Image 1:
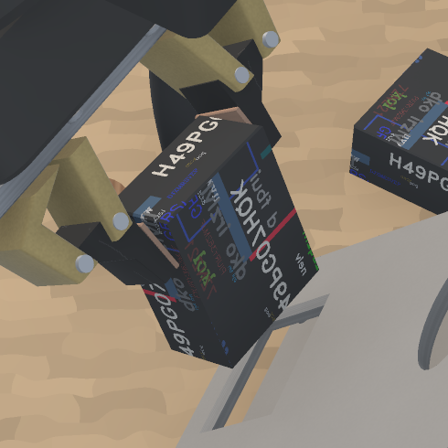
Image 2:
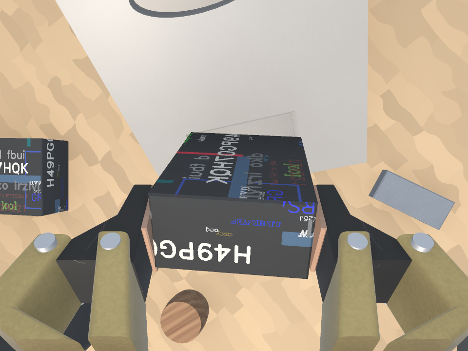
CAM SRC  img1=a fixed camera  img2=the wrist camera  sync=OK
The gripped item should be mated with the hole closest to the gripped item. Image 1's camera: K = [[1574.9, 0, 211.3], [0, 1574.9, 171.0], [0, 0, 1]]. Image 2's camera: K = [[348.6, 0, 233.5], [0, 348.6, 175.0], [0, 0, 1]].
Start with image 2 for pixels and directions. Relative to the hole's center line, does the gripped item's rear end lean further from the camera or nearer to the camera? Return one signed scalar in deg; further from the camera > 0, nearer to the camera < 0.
-21
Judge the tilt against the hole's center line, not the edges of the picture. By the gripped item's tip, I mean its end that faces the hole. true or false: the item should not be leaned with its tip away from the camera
true
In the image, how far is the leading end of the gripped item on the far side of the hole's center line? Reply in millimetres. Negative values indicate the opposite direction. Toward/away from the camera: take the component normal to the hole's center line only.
-9.5
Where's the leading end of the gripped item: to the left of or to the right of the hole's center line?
Left
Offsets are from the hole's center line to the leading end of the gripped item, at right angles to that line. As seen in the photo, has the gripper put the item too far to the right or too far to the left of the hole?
It has put it too far to the left.
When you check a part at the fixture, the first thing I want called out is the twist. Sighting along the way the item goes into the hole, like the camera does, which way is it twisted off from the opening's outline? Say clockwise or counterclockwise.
clockwise
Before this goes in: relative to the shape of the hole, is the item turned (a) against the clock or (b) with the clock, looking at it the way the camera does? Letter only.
b
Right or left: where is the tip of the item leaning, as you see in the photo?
right
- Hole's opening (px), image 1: [265, 362]
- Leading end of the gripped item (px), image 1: [246, 310]
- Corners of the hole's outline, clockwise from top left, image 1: [262, 319], [322, 299], [268, 410], [206, 427]
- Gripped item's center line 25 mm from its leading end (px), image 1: [217, 244]
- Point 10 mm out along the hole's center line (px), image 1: [244, 339]
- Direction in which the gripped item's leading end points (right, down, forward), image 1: [0.33, 0.78, 0.53]
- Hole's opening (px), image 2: [247, 148]
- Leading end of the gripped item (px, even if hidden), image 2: [244, 162]
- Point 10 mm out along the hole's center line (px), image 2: [248, 163]
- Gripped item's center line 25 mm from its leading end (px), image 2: [239, 190]
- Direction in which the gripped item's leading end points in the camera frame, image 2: [0.10, -0.41, 0.91]
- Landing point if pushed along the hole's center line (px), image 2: [243, 132]
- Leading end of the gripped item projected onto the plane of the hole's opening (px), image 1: [288, 356]
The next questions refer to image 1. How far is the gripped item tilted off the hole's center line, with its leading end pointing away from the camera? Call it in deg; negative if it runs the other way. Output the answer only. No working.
16
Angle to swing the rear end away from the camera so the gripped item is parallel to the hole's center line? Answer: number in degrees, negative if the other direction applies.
16
